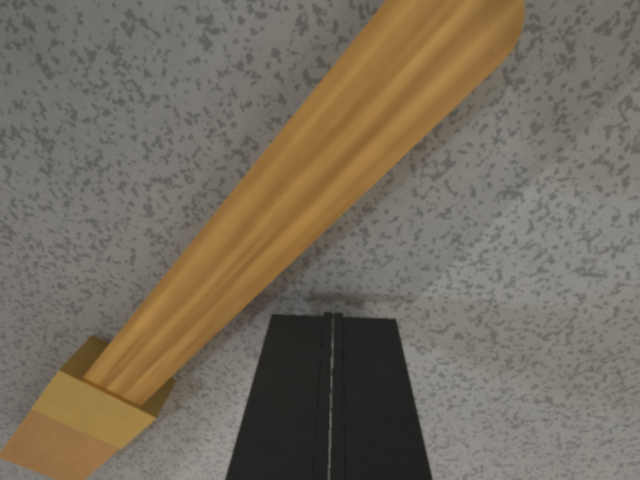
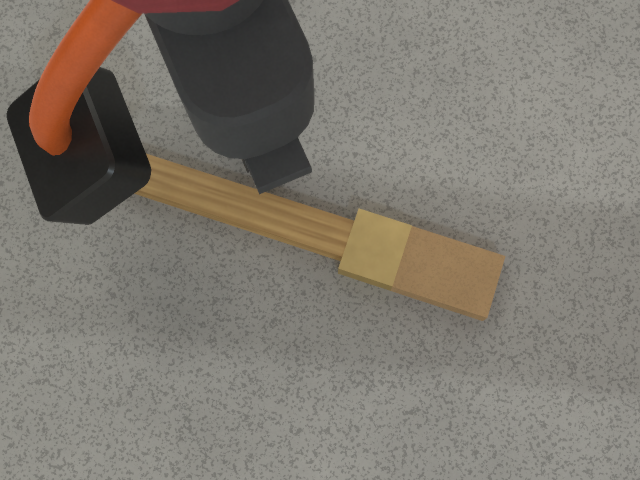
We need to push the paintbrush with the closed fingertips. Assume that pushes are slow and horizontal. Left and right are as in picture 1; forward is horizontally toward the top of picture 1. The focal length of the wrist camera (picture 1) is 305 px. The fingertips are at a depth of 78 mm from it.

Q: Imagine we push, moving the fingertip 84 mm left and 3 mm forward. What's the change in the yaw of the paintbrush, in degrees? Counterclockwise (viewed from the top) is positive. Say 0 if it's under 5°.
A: 38

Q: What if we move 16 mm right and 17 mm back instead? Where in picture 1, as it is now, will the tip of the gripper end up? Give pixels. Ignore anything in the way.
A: [387, 379]

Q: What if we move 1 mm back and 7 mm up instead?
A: [332, 357]
